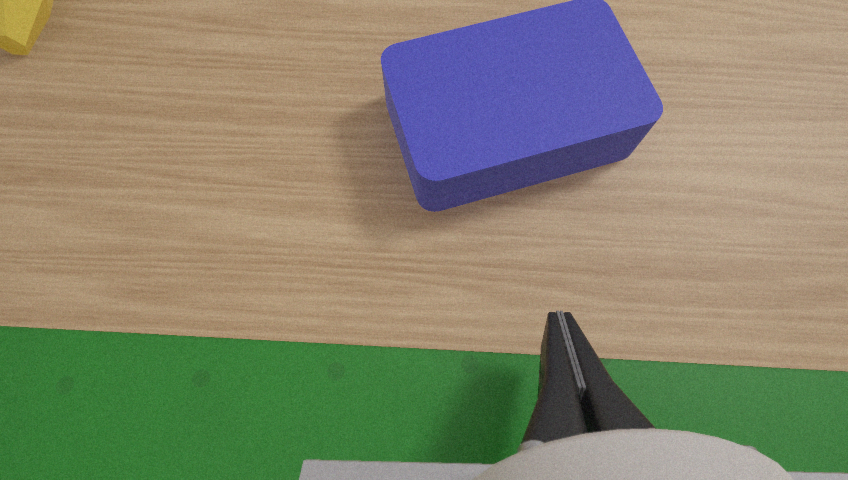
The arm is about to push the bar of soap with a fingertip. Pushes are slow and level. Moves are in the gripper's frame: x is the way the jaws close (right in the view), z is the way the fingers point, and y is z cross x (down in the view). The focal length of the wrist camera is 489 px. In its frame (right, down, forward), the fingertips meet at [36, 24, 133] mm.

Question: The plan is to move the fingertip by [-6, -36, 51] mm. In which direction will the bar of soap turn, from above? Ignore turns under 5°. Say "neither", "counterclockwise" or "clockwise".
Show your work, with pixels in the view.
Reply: The push goes from [555, 329] to [522, 128].
In the view, it goes mostly up.
The center of mass is at [512, 103]. Projected to the push's height, it's at [515, 94].
The push's line passes through the center of mass.
Pushing up, through the center of mass, slides it with almost no turn.
Answer: neither
